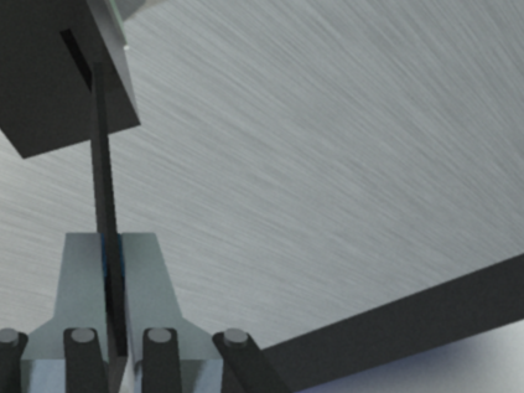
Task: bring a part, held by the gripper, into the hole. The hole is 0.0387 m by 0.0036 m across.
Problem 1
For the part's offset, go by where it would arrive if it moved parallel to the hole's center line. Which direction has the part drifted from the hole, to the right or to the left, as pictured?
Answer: It has drifted to the right.

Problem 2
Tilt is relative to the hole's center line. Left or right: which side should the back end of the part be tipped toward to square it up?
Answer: Right

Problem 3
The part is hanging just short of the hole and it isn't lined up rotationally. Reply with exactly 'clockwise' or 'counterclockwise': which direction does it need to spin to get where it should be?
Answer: counterclockwise

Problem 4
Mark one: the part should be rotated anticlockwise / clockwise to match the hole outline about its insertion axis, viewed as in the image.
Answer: anticlockwise

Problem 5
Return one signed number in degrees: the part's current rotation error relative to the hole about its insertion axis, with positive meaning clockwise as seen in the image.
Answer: 19
